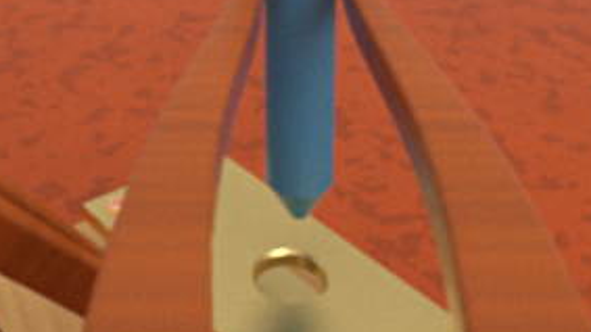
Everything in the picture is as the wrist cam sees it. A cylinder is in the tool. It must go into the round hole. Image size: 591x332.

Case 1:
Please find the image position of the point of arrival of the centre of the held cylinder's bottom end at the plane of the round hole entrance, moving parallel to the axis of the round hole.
[296, 261]
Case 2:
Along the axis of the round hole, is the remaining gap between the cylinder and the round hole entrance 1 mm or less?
no
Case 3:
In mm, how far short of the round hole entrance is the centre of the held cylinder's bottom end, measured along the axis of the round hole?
11.1 mm
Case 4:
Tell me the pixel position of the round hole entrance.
[290, 275]
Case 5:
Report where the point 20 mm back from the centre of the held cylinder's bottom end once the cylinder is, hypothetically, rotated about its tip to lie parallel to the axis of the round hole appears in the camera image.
[304, 128]
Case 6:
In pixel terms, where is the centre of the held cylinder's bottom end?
[299, 214]
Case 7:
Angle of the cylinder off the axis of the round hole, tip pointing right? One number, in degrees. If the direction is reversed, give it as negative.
2.8
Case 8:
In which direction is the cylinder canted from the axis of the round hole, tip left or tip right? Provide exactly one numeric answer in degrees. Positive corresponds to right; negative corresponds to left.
2.8
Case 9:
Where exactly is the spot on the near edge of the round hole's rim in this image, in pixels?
[288, 301]
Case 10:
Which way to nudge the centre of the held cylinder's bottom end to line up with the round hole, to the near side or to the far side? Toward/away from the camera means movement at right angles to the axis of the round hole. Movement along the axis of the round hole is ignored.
near side
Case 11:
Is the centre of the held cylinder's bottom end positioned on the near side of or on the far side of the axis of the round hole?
far side
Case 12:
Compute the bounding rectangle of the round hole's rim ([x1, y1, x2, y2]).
[253, 251, 327, 301]
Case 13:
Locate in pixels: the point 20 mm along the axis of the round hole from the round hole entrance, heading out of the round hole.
[295, 189]
